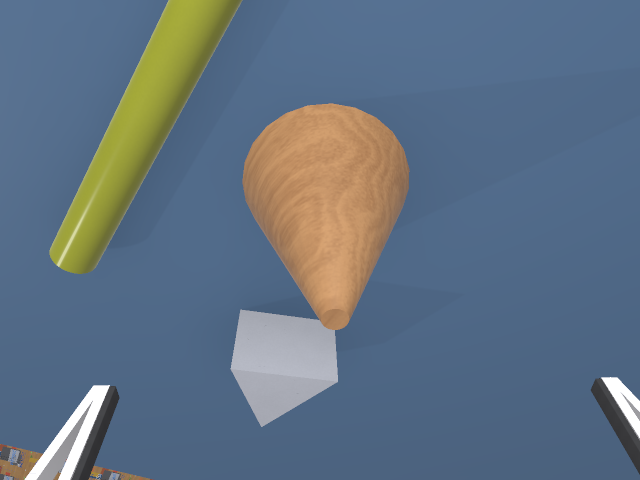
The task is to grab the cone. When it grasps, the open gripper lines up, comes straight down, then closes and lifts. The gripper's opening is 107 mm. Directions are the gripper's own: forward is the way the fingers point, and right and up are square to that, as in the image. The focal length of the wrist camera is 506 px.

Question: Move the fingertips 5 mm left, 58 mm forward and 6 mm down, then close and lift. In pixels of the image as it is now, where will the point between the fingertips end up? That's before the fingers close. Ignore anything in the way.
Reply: (327, 259)

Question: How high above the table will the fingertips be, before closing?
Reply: 55 mm

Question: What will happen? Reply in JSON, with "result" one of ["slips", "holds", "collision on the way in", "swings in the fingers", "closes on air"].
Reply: {"result": "holds"}

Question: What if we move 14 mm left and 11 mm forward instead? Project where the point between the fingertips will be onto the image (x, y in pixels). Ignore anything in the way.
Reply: (295, 351)

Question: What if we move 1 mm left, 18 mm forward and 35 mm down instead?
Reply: (342, 417)
